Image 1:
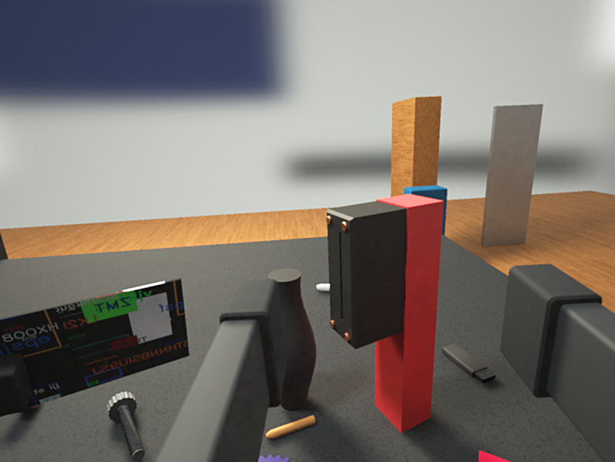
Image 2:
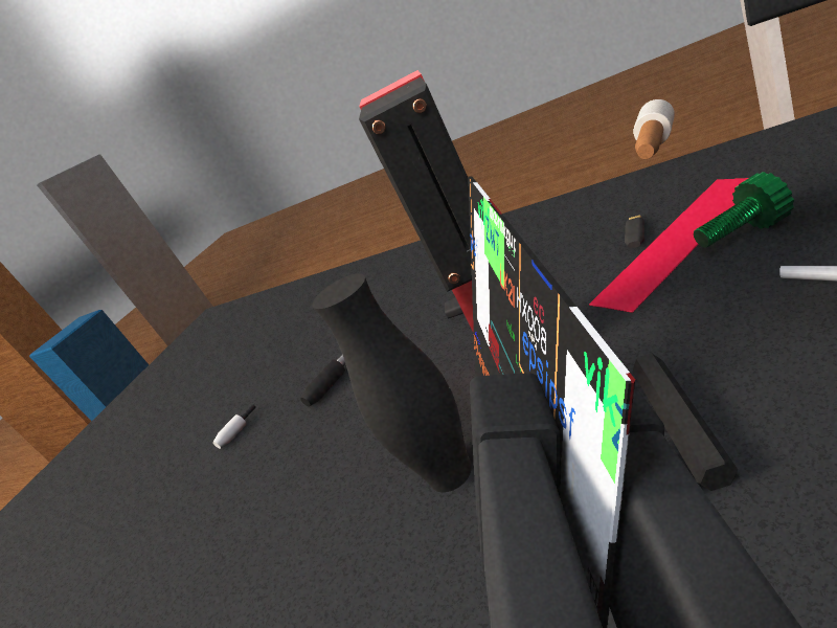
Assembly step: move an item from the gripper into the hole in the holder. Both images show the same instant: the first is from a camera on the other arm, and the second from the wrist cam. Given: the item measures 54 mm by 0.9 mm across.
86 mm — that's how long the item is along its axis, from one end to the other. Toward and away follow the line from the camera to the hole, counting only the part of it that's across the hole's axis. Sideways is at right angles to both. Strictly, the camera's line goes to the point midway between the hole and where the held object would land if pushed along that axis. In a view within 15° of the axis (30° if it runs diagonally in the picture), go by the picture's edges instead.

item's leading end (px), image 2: (473, 283)
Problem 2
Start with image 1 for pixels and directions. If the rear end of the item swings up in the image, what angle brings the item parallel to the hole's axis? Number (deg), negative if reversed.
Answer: 1
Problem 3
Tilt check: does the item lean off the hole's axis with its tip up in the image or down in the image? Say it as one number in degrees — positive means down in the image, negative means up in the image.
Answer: -1
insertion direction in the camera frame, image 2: [-0.06, -0.44, 0.90]
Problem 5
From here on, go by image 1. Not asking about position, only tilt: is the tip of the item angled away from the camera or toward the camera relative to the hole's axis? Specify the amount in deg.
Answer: away, 2 degrees
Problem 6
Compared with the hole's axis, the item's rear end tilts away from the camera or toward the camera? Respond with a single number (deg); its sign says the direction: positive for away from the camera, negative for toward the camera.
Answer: -2
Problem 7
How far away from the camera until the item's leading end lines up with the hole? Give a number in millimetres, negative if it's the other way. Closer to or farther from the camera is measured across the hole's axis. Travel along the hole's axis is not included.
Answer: -1.0
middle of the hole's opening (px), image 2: (440, 191)
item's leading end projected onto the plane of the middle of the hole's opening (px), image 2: (441, 194)
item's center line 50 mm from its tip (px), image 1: (57, 355)
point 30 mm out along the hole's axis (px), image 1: (293, 290)
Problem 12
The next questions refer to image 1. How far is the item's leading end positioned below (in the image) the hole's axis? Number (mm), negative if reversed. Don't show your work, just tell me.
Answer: 1.0
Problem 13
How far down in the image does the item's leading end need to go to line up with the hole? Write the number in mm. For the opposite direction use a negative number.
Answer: -1.0
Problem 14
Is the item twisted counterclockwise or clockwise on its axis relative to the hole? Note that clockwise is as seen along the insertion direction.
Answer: clockwise
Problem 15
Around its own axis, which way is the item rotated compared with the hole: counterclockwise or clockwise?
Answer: clockwise
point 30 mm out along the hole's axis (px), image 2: (448, 214)
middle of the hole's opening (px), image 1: (340, 277)
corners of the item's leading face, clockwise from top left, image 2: (468, 182), (472, 181), (478, 370), (474, 370)
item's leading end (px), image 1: (185, 320)
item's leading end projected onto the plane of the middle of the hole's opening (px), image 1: (340, 279)
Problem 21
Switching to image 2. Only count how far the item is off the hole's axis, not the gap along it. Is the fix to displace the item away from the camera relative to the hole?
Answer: No
